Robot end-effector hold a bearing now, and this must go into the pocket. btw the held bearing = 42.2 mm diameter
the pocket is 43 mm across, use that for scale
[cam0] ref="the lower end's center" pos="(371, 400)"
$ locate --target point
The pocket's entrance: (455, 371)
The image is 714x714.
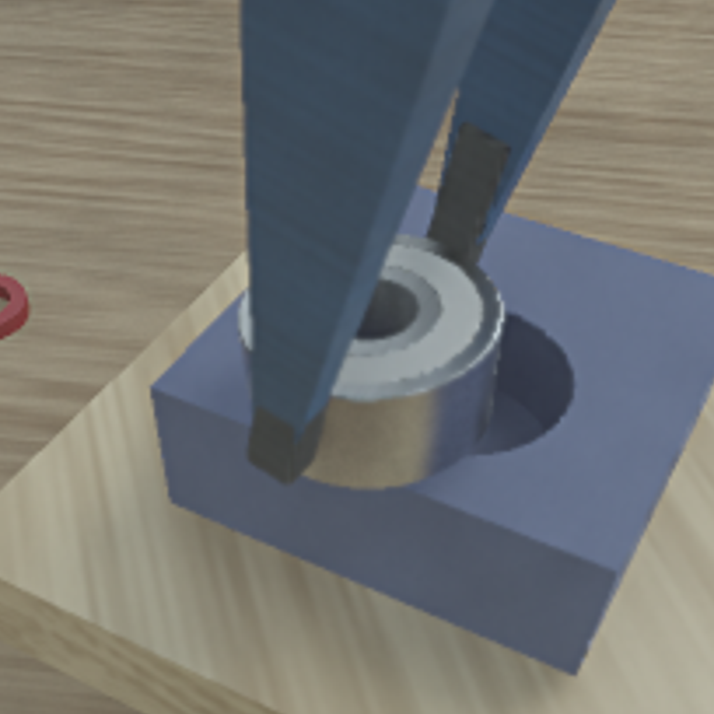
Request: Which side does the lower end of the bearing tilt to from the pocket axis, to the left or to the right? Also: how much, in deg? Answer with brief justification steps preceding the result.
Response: Lower end at (371, 400)
10 mm back along its center line: (370, 354)
If it were straight, that would be at (373, 353)
The difference has a component of 3.7 px to the left
At about 5.98 px/mm, that's 3.7 / 5.98 = 0.6 mm
Its upper end leans asin(0.6 / 10) = 3° that way, so its lower end points to the right
=> right, 3°

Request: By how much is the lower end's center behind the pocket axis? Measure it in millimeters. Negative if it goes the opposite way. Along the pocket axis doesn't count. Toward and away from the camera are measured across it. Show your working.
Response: Lower end at (371, 400), pocket at (455, 371)
Gap along the axis ≈ 1.7 mm
Pushed straight in, it lands at (370, 407)
Its miss has a component of 43.4 px toward the viewer
Scale that way ≈ 3.7 px/mm
Offset = 43.4 / 3.7 = 11.7 mm
=> -11.7
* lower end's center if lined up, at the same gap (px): (456, 364)
